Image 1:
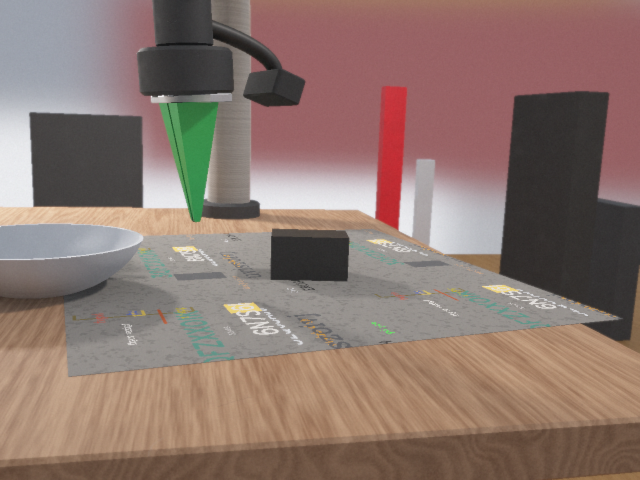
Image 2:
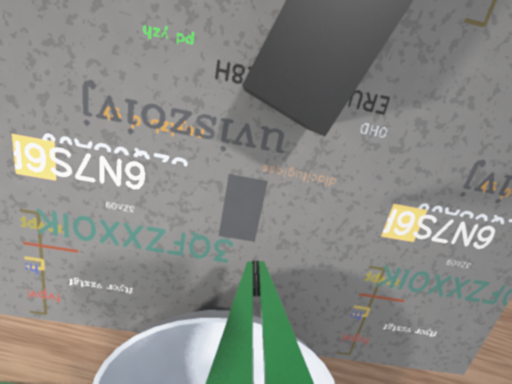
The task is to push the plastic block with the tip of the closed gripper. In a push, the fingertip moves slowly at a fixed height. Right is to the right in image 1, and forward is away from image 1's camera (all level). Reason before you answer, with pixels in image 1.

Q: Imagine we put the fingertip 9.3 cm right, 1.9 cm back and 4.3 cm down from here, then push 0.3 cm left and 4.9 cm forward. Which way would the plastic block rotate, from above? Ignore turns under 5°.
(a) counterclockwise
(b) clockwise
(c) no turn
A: Center of mass: (308, 254)
Path: (303, 279) to (302, 266)
Looking along the push, its line passes 0.6 cm left of the center of mass.
Pushing on the left turns it clockwise.
Answer: b
